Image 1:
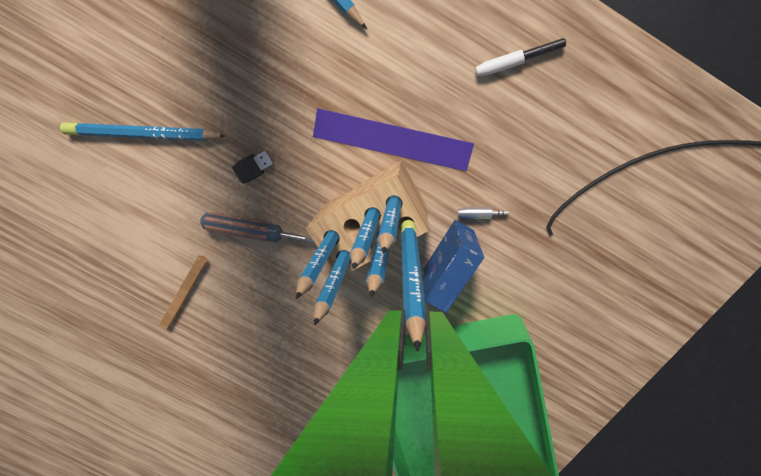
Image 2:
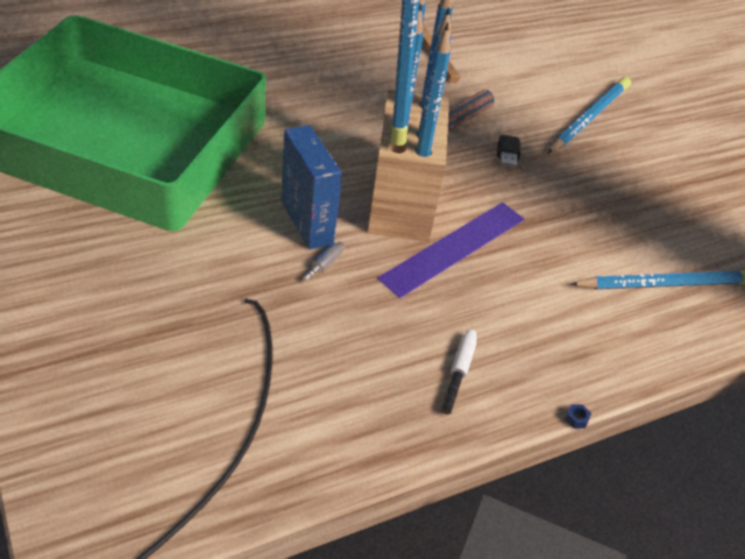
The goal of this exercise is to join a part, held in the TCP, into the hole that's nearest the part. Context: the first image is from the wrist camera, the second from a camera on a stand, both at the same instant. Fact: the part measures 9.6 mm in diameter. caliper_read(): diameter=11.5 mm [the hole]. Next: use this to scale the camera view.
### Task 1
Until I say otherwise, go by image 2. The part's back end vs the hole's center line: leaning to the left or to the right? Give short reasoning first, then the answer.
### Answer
Leading end at [398, 141]
50 mm back along its center line: [404, 75]
If it were straight, that would be at [409, 74]
The difference has a component of 4.8 px to the left
At about 1.69 px/mm, that's 4.8 / 1.69 = 2.8 mm
Its back end leans asin(2.8 / 50) = 3° that way, so its leading end points to the right
So: left
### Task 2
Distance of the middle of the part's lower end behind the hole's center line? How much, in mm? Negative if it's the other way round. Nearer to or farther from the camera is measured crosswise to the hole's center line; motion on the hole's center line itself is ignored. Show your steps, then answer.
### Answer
Image 2: leading end at [398, 141], hole at [397, 147]
Image 1: leading end at [408, 226], hole at [406, 224]
Let g be the gap along the axis, d the offset away from image 2's camera, and s the offset to the right in image 2
s ≈ -0.2 mm
In image 2 it looks 3.9 mm out along the axis: 0.79 g + 0.62 d = 3.9
In image 1 it looks 1.5 mm across the axis (right is positive): -0.84 d - 0.54 s = 1.5
Solving: g = 6.2 mm, d = -1.7 mm
So: -1.7
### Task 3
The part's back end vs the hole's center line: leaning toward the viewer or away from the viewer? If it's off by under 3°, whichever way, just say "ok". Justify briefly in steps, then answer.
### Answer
If it were straight, the part would be seen about 52° from end-on
It's seen about 51° from end-on
Its back end leans 52 - 51 = 1° toward the viewer, so its leading end points away from the viewer
So: ok
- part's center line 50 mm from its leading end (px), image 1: [410, 256]
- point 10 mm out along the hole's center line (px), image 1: [405, 229]
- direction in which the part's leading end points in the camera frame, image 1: [0.03, -0.36, 0.93]
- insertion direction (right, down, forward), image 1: [0.08, -0.32, 0.94]
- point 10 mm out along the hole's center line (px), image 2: [399, 135]
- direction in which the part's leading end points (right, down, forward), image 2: [-0.05, 0.67, 0.74]
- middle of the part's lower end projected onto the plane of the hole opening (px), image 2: [397, 149]
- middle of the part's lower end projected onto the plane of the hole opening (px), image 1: [408, 223]
